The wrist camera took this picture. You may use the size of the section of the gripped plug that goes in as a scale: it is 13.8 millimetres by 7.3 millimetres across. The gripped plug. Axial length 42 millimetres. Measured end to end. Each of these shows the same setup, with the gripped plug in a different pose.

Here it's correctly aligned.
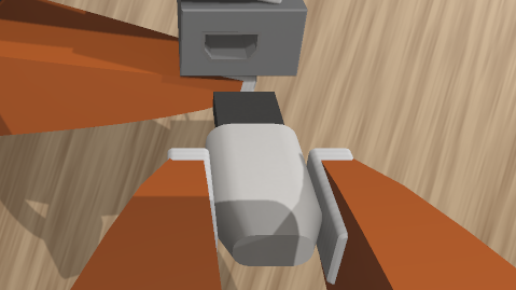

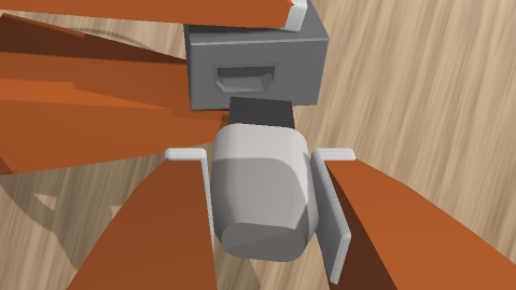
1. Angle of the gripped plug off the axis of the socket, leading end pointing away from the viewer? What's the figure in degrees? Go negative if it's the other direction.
11
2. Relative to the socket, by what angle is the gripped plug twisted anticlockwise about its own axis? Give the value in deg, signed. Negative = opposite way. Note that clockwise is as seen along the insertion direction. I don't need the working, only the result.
-2
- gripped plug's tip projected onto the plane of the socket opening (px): (251, 80)

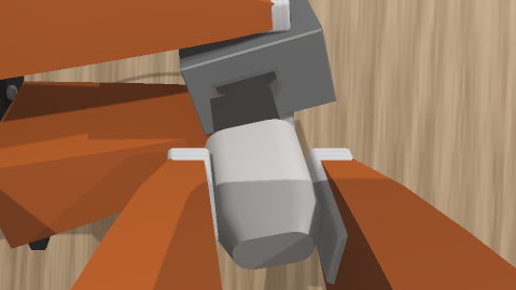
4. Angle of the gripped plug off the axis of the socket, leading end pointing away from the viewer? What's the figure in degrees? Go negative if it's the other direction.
0
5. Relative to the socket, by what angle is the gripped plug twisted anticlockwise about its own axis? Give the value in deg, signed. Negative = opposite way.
-3
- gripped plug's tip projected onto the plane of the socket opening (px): (240, 93)

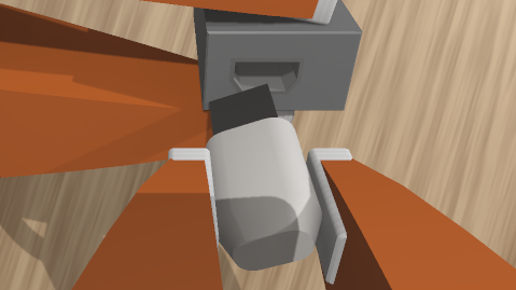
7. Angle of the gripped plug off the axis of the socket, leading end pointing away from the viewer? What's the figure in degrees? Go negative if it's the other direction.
0
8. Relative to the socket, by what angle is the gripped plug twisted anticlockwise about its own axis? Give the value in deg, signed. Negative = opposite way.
22
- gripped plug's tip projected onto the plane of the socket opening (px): (242, 103)
